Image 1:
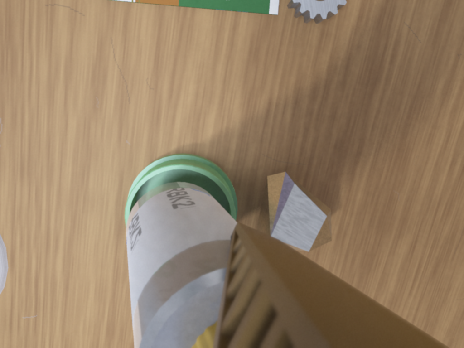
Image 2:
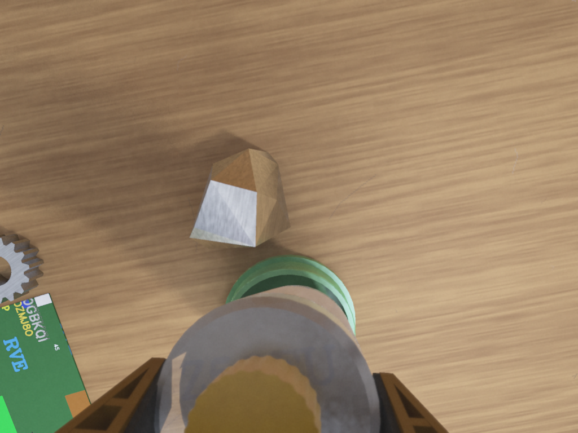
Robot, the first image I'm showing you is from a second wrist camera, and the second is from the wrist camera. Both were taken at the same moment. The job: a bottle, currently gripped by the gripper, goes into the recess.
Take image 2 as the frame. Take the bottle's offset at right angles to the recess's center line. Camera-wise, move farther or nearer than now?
Nearer

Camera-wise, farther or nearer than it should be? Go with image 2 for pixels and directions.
Farther

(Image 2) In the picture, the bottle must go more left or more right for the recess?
More left

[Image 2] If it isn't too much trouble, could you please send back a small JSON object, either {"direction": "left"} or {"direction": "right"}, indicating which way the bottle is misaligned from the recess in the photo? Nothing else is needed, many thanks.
{"direction": "right"}

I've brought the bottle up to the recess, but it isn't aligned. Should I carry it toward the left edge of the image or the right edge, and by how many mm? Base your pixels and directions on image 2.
The left edge, 2.6 mm

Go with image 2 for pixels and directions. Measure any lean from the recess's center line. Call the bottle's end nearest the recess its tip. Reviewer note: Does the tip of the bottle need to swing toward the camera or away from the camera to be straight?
The tip needs to swing 14° toward the camera.

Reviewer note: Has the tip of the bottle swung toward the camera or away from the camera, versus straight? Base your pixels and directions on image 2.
The tip has swung 14° away from the camera.

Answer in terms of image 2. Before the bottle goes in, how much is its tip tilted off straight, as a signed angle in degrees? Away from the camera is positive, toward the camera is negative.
+14°

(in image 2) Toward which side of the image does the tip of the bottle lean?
Right
